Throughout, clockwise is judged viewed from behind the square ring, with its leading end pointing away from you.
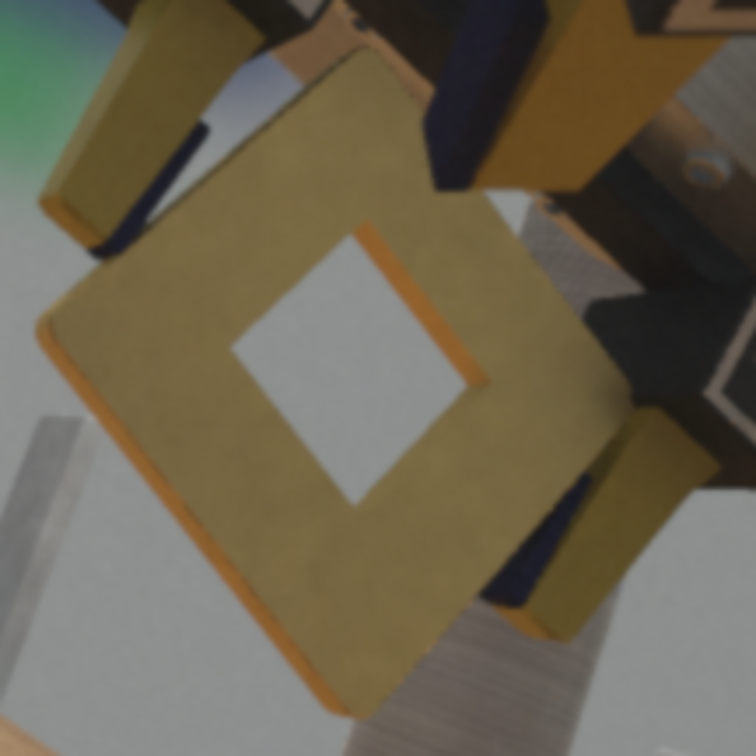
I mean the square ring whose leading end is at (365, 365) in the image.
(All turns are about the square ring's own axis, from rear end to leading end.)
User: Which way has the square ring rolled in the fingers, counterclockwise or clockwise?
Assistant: Counterclockwise
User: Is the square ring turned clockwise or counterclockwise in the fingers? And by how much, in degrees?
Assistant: 13° counterclockwise
